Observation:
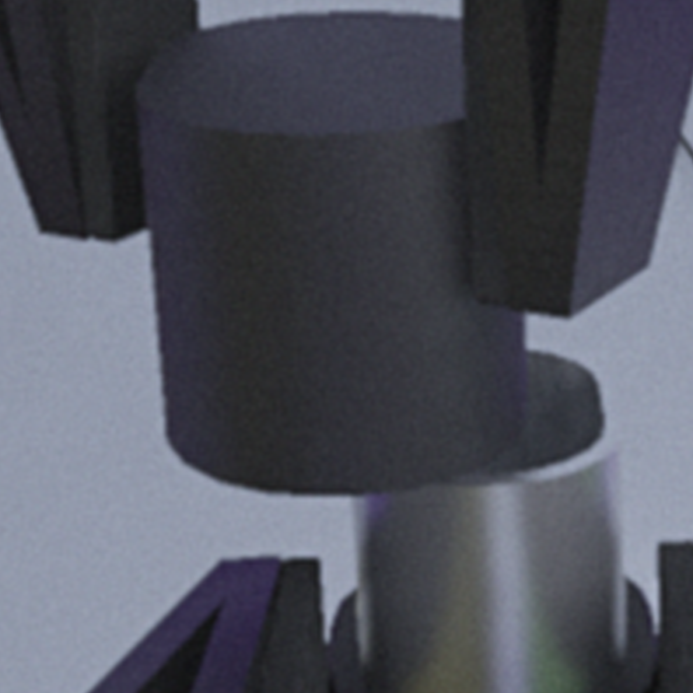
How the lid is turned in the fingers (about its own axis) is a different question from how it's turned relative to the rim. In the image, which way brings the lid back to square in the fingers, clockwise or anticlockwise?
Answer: clockwise
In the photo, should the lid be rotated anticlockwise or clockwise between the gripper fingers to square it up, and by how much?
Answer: It should be rotated 30° clockwise between the fingers.
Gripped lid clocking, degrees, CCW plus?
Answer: +30°
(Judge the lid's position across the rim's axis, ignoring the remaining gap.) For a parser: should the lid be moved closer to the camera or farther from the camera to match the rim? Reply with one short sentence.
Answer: It should be moved closer to the camera.
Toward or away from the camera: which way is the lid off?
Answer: Away from the camera
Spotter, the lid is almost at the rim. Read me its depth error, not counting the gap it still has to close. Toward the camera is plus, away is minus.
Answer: -1.5 mm
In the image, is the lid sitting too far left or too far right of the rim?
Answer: Left
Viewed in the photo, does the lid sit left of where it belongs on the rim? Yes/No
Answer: Yes
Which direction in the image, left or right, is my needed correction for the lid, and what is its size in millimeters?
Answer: Right, 8.3 mm
